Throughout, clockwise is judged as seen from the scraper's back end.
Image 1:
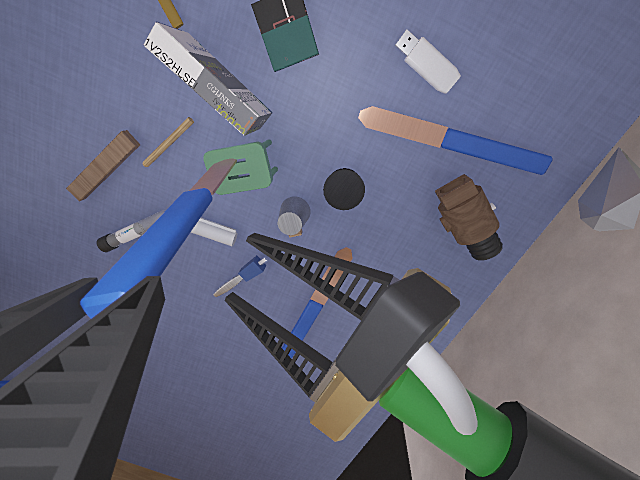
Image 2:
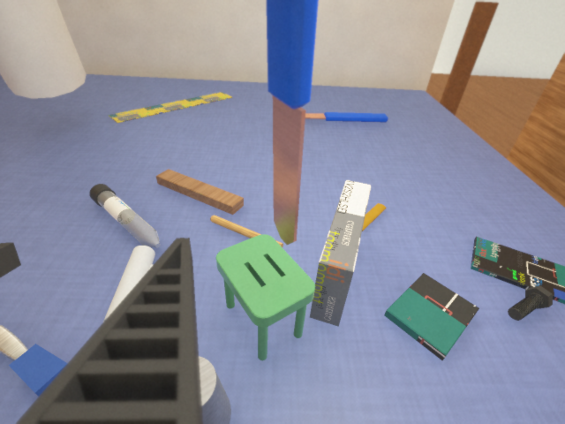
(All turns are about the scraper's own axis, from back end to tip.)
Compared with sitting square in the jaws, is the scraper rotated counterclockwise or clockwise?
counterclockwise
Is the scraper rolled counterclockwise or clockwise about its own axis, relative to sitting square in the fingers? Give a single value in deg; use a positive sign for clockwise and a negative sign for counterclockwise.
-9
